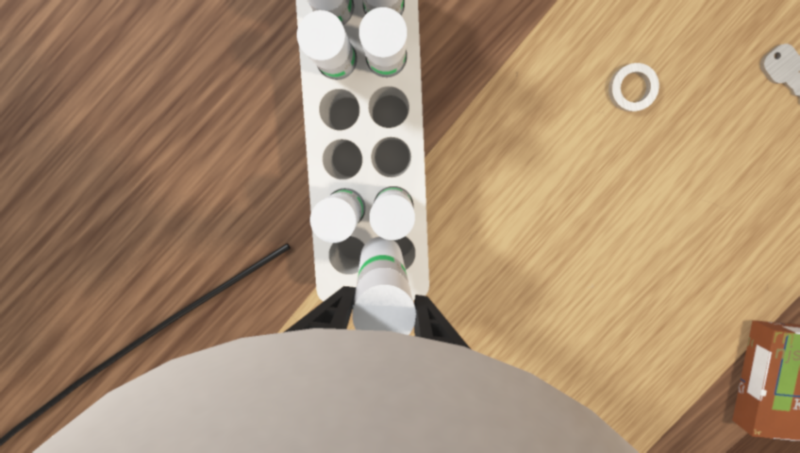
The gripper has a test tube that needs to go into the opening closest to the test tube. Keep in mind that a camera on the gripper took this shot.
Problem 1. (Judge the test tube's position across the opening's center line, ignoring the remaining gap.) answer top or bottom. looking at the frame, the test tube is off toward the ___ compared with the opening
top
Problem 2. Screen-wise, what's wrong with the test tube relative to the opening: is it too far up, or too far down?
It's too far up on the screen.
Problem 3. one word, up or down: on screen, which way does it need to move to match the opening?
down
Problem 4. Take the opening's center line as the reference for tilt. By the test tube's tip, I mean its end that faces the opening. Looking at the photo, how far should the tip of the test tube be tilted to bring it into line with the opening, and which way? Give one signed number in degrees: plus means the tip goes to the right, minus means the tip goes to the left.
3°
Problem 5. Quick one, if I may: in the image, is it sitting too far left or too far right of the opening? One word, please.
left
